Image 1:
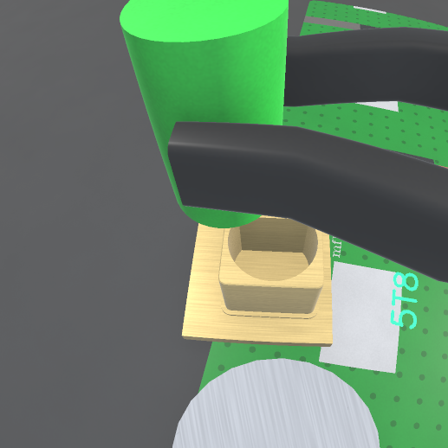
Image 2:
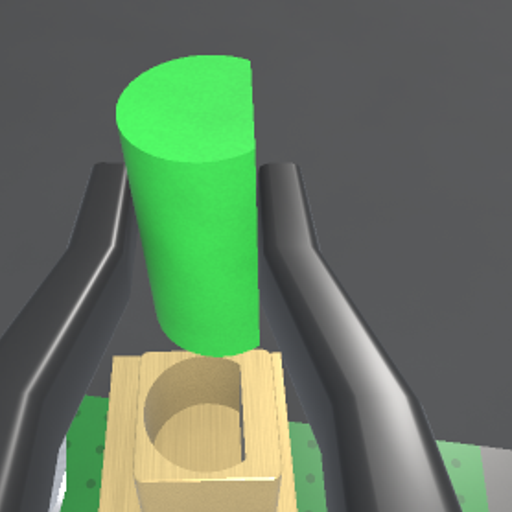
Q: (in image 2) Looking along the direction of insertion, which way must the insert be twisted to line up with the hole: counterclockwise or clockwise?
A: counterclockwise
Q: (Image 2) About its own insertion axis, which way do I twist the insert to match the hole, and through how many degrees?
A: Counterclockwise, through 1.7 degrees.
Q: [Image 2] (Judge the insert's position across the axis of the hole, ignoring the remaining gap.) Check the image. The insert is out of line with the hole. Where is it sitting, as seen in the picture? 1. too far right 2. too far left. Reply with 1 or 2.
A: 1
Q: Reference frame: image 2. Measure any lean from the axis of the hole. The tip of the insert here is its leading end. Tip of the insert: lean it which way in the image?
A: Left
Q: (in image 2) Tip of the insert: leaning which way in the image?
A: Right
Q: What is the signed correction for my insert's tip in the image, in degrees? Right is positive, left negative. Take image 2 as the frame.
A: -2.7°
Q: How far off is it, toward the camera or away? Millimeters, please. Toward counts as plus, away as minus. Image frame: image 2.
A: -16.0 mm
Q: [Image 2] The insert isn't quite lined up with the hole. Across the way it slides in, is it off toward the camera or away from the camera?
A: away
